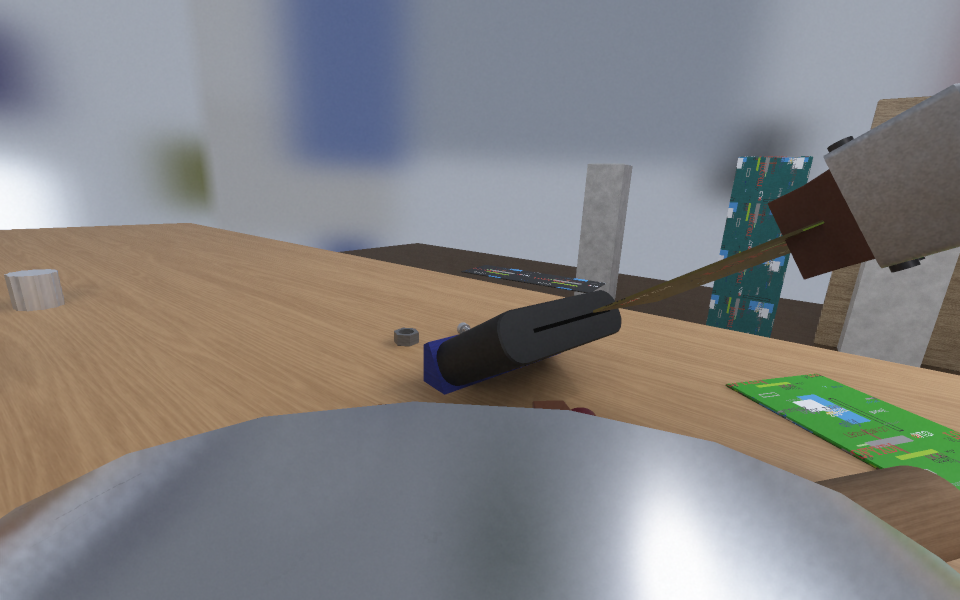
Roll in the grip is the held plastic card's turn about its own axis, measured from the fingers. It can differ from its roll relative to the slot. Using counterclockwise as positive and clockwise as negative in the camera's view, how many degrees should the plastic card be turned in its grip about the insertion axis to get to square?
+3°

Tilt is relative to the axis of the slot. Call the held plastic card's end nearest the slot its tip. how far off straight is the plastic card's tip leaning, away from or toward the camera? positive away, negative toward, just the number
-4°

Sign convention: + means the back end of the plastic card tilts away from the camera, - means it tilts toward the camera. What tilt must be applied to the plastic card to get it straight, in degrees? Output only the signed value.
-4

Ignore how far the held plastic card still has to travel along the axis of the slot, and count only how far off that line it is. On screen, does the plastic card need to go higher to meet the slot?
Yes

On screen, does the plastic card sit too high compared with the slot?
No

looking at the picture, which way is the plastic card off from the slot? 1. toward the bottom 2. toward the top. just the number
1

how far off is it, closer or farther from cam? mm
farther, 7.4 mm

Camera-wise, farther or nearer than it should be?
Farther

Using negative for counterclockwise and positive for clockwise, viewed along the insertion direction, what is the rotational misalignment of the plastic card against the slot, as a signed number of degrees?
+3°

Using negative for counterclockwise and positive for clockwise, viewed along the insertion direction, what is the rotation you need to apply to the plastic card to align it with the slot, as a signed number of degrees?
-3°

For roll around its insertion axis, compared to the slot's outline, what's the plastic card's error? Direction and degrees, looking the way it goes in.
Clockwise 3°
